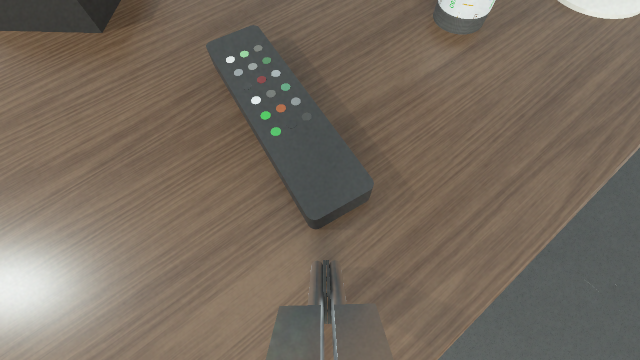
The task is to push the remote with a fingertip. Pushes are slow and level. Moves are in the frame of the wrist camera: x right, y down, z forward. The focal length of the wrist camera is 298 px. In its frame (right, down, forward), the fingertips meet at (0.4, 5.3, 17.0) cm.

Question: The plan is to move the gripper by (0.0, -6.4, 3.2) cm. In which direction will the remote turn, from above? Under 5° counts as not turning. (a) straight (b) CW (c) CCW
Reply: c
